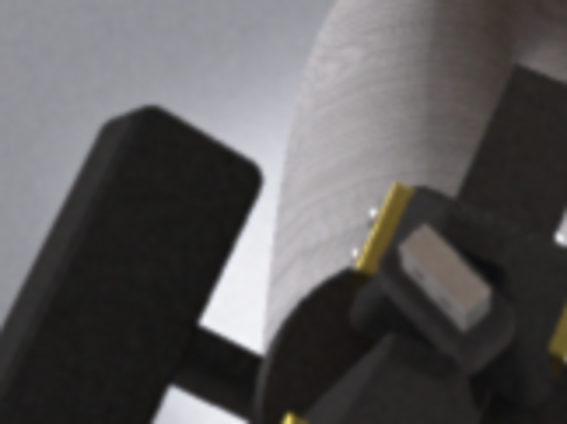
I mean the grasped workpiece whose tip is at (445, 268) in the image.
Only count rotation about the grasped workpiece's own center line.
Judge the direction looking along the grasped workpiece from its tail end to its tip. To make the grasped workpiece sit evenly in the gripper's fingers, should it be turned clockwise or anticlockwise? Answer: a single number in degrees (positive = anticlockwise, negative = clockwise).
-24
